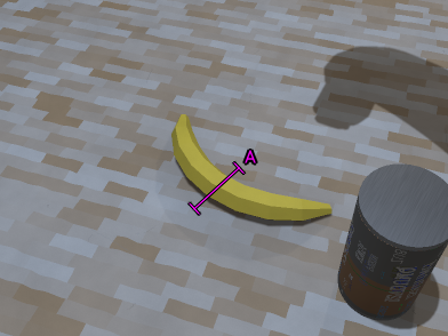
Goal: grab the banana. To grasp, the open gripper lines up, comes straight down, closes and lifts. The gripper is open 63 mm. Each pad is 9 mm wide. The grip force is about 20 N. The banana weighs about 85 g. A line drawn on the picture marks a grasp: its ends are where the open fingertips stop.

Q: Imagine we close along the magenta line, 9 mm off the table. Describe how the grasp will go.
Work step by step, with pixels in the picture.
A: Open fingertips: [194, 208] and [239, 168]
Way in: clear.
The fingers overlap it by 16 mm from their tips.
Width at the pads: 29 mm
Once gripped, the pads press on it head-on.
Weight: about 85 g
Center of mass: [226, 178], 12 mm horizontally from the middle of where it's gripped
The pads can hold that.
Answer: It's held firmly, and lifts cleanly.
